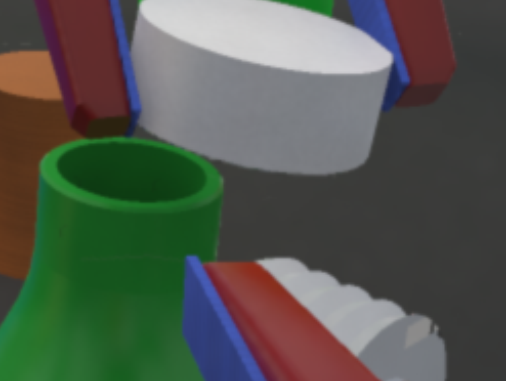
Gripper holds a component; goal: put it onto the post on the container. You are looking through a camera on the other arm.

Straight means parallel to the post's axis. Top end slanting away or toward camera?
away
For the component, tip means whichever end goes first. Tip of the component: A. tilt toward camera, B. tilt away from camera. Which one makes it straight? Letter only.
B
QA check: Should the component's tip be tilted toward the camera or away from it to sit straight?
The tip should be tilted 2° away from the camera.
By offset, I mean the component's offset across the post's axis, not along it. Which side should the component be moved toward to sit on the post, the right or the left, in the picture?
left
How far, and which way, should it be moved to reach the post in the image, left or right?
12.4 mm left
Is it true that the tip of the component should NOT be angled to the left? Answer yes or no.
yes
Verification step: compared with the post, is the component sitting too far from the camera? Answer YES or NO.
NO
